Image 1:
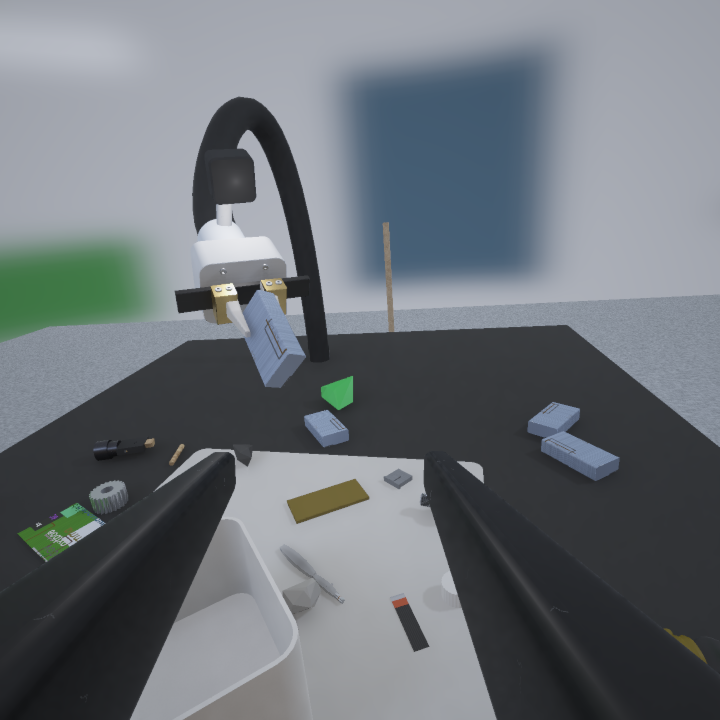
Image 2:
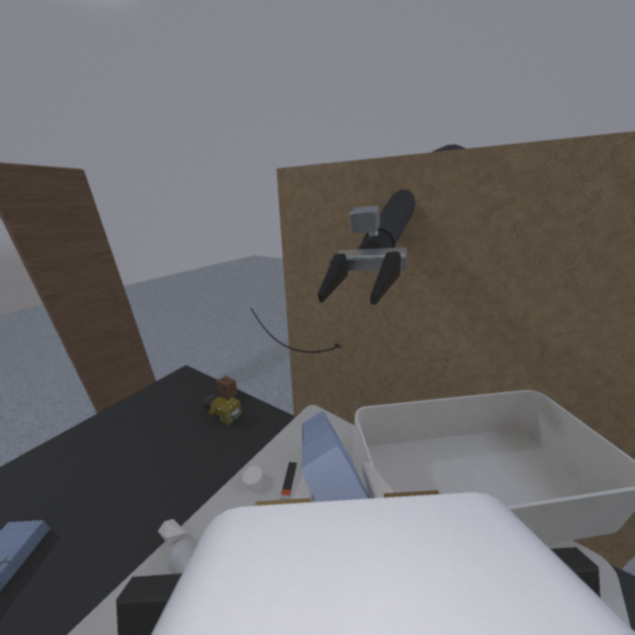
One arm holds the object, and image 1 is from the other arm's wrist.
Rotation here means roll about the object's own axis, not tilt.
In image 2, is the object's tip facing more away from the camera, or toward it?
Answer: away

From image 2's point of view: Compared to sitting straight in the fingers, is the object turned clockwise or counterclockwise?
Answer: counterclockwise
